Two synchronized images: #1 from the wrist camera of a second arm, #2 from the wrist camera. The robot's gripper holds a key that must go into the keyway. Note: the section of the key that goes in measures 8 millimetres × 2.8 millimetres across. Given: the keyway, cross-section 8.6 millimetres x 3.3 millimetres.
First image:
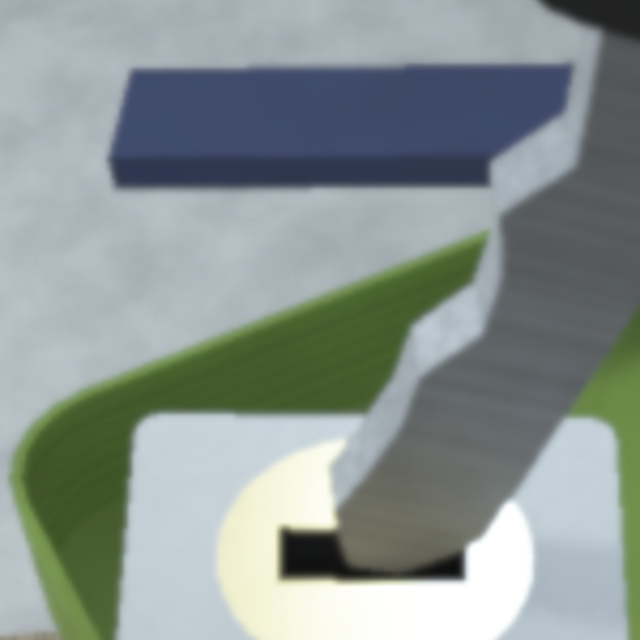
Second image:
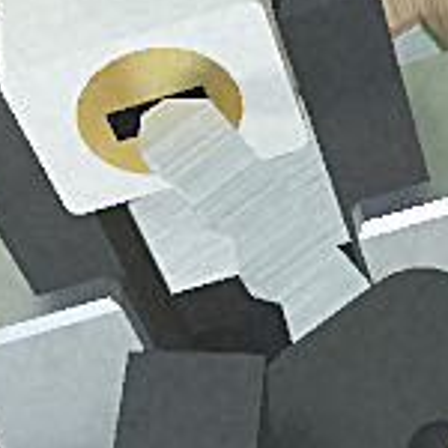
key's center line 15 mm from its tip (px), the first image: (511, 308)
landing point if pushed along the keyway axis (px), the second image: (158, 113)
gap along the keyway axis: 0.6 mm
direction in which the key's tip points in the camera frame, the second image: [-0.52, -0.67, 0.52]
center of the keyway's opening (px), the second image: (160, 113)
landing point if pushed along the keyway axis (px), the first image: (371, 554)

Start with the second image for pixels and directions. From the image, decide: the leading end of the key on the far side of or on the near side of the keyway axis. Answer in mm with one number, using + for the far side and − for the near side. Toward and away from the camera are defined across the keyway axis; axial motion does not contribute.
-0.1

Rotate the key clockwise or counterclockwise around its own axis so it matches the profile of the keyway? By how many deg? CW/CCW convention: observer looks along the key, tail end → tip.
clockwise, 6 deg

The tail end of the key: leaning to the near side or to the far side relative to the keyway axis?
near side
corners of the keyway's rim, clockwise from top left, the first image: (278, 526), (469, 528), (470, 585), (276, 583)
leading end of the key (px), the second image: (159, 118)
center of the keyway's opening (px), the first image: (373, 555)
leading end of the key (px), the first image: (371, 544)

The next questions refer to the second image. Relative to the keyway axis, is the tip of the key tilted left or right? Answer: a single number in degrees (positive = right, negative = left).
-21

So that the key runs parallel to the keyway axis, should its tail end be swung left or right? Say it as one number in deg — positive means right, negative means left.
-21
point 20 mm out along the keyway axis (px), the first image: (377, 203)
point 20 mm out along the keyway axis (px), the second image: (189, 291)
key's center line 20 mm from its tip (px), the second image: (275, 257)

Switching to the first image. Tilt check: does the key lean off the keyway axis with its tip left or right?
left
